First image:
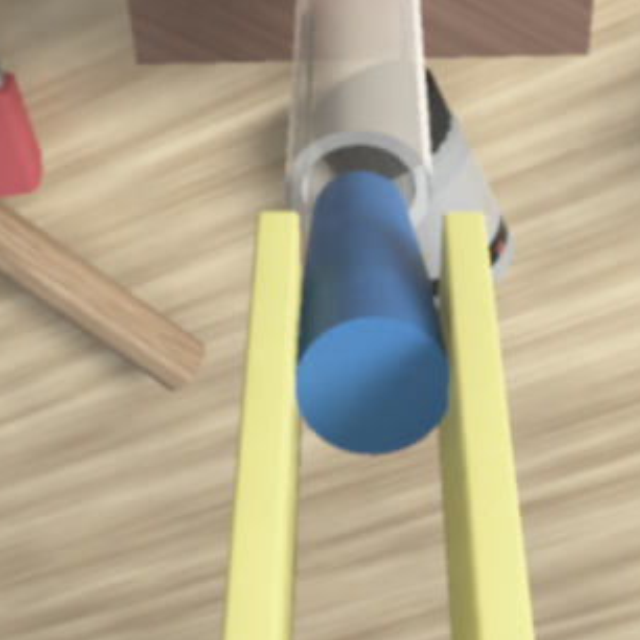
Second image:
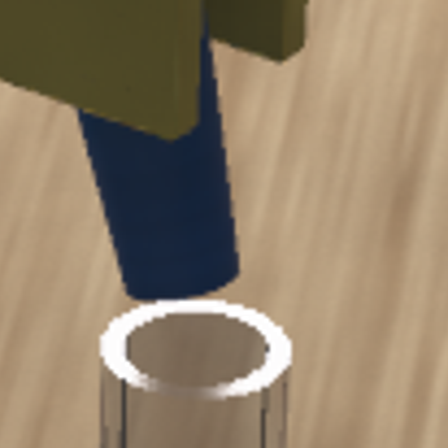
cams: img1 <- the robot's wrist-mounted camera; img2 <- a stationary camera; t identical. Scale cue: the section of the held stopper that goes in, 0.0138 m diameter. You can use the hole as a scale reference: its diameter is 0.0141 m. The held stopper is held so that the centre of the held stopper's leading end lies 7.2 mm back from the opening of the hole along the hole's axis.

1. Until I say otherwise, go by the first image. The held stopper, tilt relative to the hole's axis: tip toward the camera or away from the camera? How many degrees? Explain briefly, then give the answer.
If it were straight, the held stopper would be seen about 39° from end-on
It's seen about 23° from end-on
Its rear end leans 39 - 23 = 16° toward the camera, so its tip points away from the camera
So: away, 16°
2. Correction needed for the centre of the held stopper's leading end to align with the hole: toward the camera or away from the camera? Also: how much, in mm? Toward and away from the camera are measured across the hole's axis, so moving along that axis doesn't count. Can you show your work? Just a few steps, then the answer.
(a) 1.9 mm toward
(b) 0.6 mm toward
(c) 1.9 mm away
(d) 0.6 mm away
The first image: tip at (359,215), hole at (359,190)
The second image: tip at (182,279), hole at (196,348)
Let g be the gap along the axis, d the offset away from the first image's camera, and s the offset to the right in the first image
s ≈ 0.0 mm
In the first image it looks 2.9 mm out along the axis: 0.61 g + 0.79 d = 2.9
In the second image it looks 6.6 mm out along the axis: 0.85 g - 0.28 d + 0.45 s = 6.6
Solving: g = 7.2 mm, d = -1.9 mm
So: c
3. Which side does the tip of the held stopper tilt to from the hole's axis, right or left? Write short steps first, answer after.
Tip at (359,215)
30 mm back along its center line: (369,332)
If it were straight, that would be at (360,398)
The difference has a component of 8.7 px right
At about 9.94 px/mm, that's 8.7 / 9.94 = 0.9 mm
Its rear end leans asin(0.9 / 30) = 2° that way, so its tip points left
So: left
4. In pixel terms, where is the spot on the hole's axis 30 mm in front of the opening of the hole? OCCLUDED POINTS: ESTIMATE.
(360,361)
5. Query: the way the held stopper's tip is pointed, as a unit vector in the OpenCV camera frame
[-0.03, -0.39, 0.92]
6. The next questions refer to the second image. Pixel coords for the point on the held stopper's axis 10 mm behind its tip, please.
(163,183)
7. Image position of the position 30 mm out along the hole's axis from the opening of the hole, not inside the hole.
(206,77)
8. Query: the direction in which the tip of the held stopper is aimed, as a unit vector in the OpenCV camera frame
[0.23, 0.90, 0.37]
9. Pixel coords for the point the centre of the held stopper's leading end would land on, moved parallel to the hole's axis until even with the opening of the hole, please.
(180,342)
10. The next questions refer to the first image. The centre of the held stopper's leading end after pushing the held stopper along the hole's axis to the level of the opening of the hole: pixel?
(359,178)
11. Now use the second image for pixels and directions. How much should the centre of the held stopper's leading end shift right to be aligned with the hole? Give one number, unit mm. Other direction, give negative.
1.5
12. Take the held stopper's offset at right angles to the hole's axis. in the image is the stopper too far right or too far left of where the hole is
too far left
